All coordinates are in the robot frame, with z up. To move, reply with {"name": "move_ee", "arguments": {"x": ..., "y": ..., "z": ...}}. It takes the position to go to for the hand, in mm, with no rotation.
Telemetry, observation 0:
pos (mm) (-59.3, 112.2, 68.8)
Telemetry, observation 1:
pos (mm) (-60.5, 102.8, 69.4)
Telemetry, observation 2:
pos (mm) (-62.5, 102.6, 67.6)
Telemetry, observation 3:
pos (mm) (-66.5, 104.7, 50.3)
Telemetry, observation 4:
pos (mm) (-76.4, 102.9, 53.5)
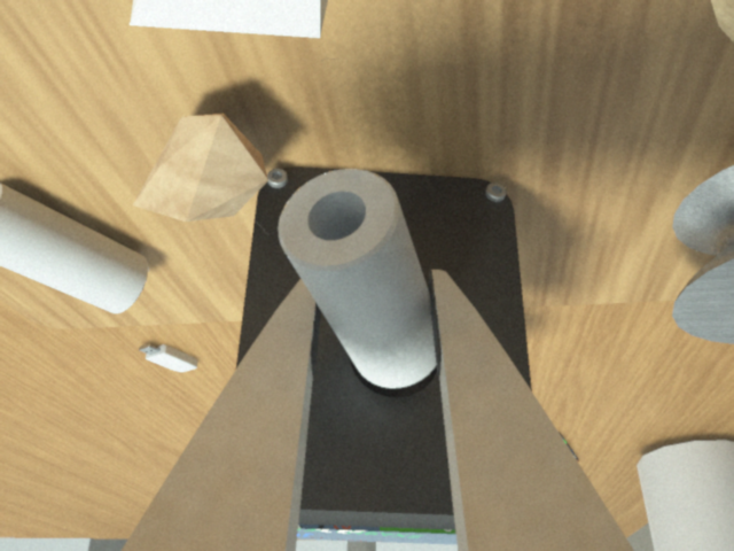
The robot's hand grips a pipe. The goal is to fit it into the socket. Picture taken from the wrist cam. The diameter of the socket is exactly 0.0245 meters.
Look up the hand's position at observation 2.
(-62.5, 102.6, 67.6)
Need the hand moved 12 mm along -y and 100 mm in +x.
{"name": "move_ee", "arguments": {"x": 23.6, "y": 90.9, "z": 53.5}}
